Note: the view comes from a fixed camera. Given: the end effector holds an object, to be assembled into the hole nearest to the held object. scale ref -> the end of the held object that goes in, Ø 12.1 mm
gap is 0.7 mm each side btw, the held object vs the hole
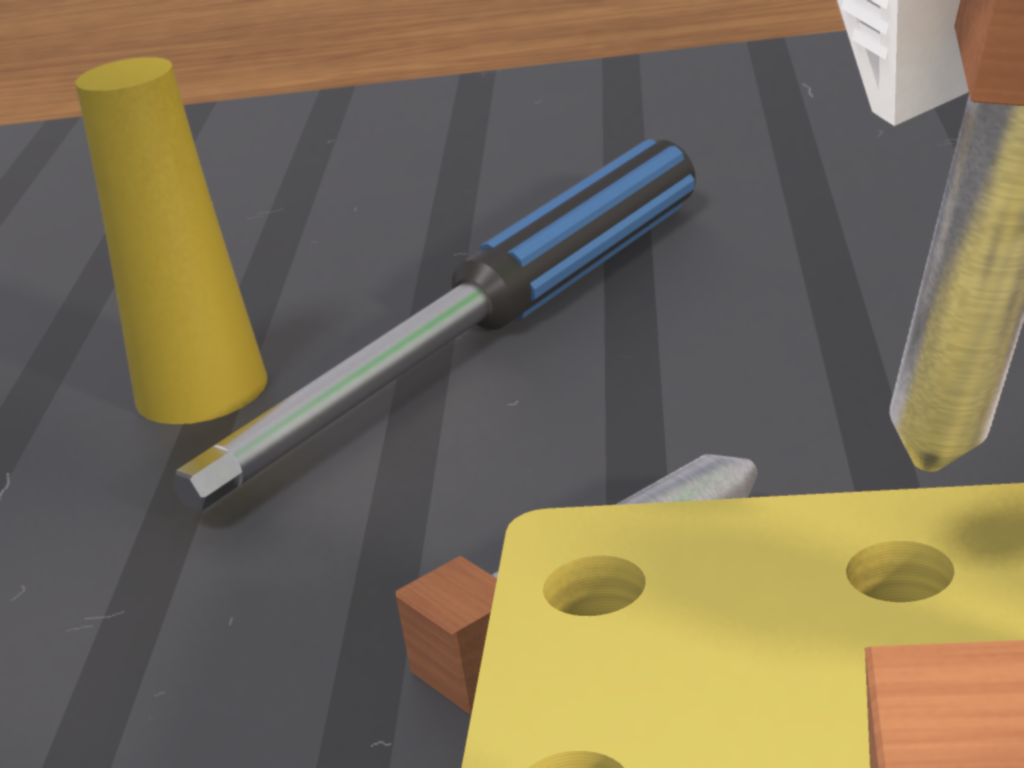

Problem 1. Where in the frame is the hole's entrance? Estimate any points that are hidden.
(899, 570)
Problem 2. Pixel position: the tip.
(927, 460)
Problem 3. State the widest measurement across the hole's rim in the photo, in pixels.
108 px
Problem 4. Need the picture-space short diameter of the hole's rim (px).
61 px
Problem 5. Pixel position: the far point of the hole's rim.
(899, 540)
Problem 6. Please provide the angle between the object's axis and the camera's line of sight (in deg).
48°
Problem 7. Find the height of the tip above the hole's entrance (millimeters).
16 mm
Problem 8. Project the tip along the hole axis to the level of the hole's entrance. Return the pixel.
(929, 563)
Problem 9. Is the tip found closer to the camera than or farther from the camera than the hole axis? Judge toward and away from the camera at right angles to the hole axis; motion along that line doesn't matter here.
farther
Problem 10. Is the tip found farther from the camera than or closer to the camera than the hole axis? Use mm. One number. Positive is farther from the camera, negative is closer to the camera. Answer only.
+1
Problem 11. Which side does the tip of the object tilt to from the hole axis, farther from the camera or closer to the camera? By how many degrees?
farther, 11°
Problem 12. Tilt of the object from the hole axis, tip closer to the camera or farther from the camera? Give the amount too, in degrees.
farther, 11°
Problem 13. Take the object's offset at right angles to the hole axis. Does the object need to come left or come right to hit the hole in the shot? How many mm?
Left, 4 mm
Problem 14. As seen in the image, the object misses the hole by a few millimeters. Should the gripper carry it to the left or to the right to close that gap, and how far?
To the left, 4 mm
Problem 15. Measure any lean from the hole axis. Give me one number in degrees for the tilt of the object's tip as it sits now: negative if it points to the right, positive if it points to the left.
+12°
